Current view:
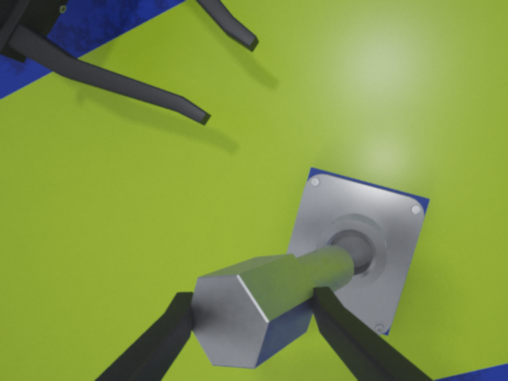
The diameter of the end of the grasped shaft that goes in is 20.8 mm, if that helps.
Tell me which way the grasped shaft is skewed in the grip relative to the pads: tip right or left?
Right
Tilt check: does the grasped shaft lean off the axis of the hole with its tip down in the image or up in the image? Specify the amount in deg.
Up, 1°
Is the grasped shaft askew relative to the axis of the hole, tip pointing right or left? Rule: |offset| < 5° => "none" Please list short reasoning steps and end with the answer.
Tip at (333,266)
50 mm back along its center line: (279,293)
If it were straight, that would be at (319,295)
The difference has a component of 41.2 px left
At about 2.61 px/mm, that's 41.2 / 2.61 = 15.8 mm
Its tail end leans asin(15.8 / 50) = 18° that way, so its tip points right
Answer: Right
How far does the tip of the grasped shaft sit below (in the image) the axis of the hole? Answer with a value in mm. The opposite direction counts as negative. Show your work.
Tip at (333,266), hole at (350,254)
Gap along the axis ≈ 11.2 mm
Pushed straight in, it lands at (335,261)
Its miss has a component of 7.5 px down in the image
Scale that way ≈ 1.98 px/mm
Offset = 7.5 / 1.98 = 3.8 mm
Answer: 3.8
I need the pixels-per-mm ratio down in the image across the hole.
2.0
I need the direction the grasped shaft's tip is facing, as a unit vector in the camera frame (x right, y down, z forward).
[0.56, -0.07, 0.82]
